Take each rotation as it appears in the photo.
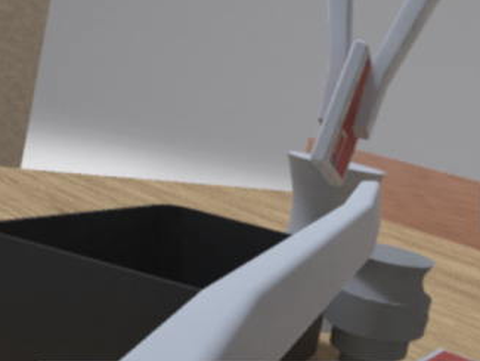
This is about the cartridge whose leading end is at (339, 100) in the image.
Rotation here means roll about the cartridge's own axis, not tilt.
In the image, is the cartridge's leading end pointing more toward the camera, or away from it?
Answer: Toward
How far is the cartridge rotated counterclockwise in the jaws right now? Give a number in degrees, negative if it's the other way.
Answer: -6
